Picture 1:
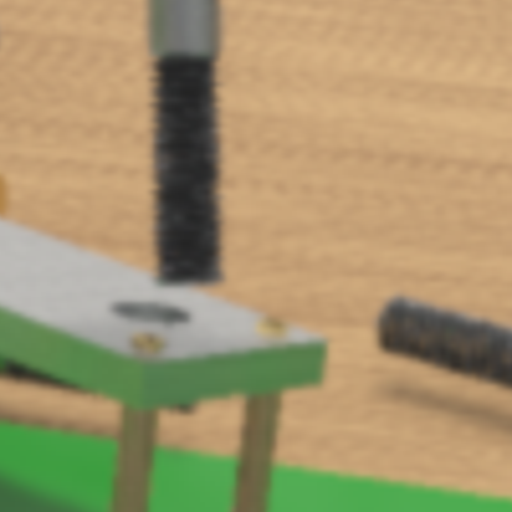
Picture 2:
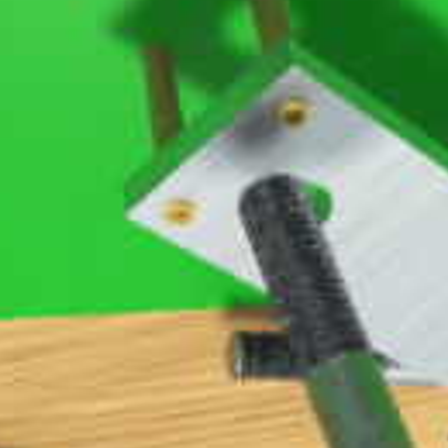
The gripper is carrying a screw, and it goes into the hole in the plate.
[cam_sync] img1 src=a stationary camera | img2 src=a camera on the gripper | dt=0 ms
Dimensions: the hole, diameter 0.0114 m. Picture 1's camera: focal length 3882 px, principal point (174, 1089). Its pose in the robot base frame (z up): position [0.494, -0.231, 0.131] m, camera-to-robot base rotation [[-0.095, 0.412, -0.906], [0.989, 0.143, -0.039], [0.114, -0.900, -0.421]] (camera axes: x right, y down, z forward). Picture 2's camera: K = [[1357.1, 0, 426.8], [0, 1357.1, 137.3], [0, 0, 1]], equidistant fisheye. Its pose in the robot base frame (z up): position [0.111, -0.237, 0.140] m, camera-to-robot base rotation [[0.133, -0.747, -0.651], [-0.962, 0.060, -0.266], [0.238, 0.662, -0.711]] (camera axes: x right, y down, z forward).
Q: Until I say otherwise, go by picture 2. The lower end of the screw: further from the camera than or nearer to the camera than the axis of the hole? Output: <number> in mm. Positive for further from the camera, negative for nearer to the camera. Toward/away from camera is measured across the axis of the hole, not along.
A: -10.9
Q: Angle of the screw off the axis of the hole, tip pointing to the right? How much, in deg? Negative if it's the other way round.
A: -7
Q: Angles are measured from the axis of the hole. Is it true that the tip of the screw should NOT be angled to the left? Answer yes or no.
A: yes
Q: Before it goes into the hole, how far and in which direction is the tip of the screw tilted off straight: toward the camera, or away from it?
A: 7° toward the camera
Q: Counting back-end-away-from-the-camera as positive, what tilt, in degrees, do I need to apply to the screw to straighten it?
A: -7 degrees
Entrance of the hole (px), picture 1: (151, 312)
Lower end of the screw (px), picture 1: (188, 282)
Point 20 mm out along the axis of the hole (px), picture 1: (168, 164)
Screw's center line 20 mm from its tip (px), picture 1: (186, 127)
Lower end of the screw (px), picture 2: (270, 196)
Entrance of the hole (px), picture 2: (294, 210)
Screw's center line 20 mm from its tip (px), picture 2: (316, 313)
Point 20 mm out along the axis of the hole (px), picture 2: (320, 314)
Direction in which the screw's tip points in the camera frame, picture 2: [-0.36, -0.71, 0.61]
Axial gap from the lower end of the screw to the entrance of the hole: 7.1 mm
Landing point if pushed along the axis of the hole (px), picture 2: (262, 161)
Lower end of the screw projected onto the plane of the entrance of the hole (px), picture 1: (182, 335)
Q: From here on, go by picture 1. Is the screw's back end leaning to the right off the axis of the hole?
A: No
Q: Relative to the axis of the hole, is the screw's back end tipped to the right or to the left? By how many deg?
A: 8° left
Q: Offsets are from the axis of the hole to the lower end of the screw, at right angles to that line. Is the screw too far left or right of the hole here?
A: right
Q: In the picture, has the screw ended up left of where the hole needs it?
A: No
